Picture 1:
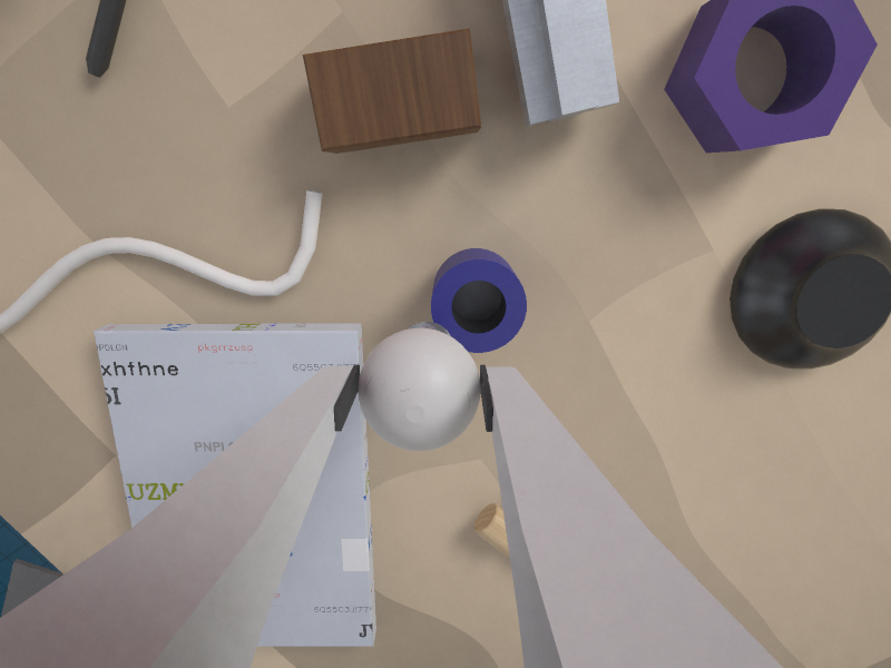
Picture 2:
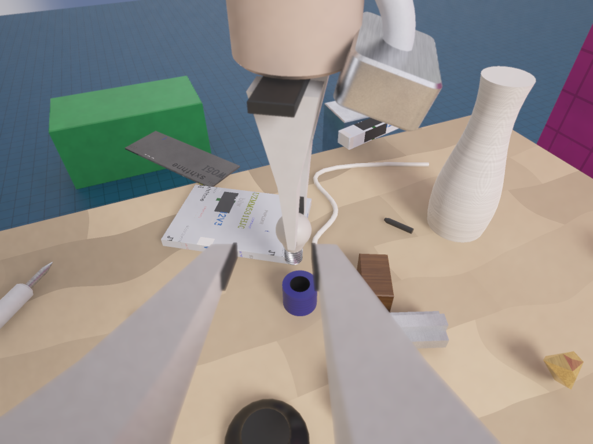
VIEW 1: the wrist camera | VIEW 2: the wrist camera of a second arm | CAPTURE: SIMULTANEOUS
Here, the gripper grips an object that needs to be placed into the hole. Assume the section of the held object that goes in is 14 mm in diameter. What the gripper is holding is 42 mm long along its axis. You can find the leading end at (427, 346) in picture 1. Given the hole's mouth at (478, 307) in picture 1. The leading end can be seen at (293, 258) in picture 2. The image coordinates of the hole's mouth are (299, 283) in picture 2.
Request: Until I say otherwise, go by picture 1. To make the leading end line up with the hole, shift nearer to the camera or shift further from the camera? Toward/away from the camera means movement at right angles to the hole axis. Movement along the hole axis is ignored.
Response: nearer
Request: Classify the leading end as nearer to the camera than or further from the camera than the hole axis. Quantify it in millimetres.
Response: further, 7.2 mm
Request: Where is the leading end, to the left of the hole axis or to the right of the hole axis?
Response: left
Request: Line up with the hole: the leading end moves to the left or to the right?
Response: right
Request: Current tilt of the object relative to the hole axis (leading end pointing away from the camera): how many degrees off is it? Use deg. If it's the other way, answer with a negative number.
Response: +1
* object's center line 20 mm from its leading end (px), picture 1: (422, 372)
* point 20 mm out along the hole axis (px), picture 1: (483, 327)
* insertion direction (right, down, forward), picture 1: [0.00, -0.29, 0.96]
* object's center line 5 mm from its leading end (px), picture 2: (293, 254)
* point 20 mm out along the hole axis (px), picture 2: (299, 266)
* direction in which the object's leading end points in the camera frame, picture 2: [-0.01, 0.74, 0.67]
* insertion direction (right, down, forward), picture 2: [0.01, 0.73, 0.68]
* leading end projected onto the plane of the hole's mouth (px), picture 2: (293, 268)
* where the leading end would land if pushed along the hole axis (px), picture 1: (428, 333)
